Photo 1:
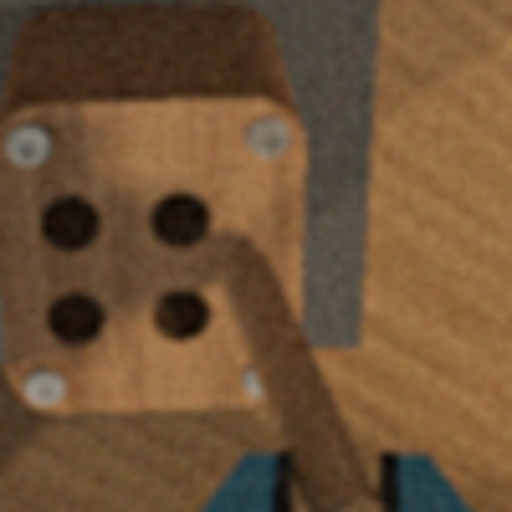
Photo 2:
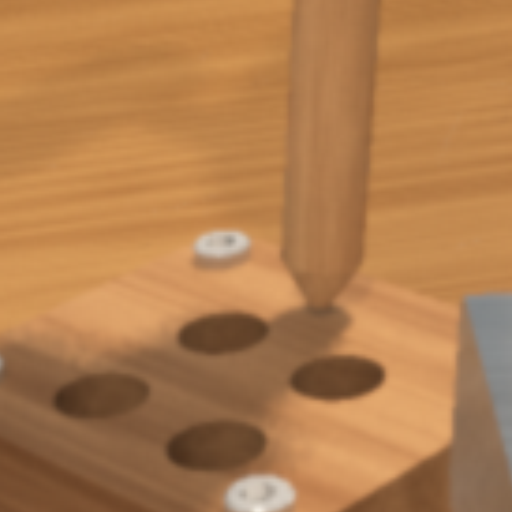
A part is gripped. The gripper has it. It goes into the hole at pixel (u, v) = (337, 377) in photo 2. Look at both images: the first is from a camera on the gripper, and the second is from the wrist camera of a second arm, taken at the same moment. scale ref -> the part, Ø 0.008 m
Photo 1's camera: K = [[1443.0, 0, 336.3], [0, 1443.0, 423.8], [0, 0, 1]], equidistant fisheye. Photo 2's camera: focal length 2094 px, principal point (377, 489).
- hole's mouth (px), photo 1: (181, 315)
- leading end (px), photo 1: (238, 255)
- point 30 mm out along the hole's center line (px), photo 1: (191, 430)
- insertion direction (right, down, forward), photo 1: [-0.13, -0.56, 0.82]
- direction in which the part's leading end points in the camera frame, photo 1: [-0.26, -0.59, 0.76]
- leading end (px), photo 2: (319, 304)
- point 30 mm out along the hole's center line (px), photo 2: (311, 70)
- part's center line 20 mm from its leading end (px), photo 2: (330, 107)
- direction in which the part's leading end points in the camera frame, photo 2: [-0.07, 0.88, 0.46]
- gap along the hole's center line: 1 mm
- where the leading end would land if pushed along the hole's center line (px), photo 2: (320, 316)
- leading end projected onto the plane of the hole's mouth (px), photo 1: (238, 251)
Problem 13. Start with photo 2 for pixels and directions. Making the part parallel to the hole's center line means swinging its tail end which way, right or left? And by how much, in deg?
7.7 degrees left
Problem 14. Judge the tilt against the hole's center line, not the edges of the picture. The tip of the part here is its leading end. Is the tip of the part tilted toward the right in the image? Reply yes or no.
no
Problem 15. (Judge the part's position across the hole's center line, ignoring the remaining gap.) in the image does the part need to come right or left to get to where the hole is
right
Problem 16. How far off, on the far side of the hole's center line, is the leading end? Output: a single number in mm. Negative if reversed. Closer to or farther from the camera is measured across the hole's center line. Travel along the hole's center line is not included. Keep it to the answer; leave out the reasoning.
13
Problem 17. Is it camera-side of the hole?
No.
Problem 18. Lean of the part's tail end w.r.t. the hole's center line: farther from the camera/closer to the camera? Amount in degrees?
3.3 degrees farther
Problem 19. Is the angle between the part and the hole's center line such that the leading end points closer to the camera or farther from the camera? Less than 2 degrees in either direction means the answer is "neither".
closer
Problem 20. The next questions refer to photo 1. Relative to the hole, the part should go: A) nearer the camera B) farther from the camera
B
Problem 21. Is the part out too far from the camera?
No
